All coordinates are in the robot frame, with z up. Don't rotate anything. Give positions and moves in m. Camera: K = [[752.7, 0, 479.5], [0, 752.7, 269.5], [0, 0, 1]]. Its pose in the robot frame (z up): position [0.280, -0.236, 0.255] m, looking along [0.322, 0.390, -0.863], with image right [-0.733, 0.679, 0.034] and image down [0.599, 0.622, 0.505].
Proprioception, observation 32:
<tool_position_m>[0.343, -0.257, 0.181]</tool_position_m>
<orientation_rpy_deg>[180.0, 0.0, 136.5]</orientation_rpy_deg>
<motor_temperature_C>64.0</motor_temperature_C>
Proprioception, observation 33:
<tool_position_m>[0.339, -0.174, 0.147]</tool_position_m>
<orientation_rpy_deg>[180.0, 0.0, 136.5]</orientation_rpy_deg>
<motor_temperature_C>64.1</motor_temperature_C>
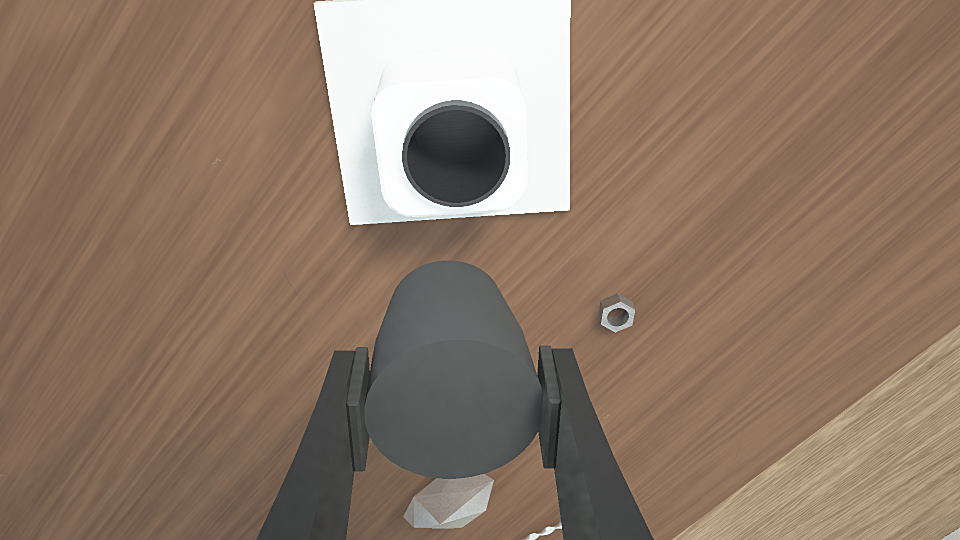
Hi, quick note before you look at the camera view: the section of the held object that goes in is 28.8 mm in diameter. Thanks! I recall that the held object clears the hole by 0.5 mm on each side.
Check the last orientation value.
[180.0, 0.0, 136.5]
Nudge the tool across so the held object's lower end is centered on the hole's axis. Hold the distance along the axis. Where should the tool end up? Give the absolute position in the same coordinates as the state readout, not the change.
[0.337, -0.172, 0.147]
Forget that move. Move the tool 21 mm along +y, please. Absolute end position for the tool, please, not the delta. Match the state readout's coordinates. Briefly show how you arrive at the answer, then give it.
Now at [0.339, -0.174, 0.147]
Move by [0.000, 0.021, 0.000]
x: 0.339 + 0.000 = 0.339
y: -0.174 + 0.021 = -0.153
z: 0.147 + 0.000 = 0.147
=> [0.339, -0.153, 0.147]
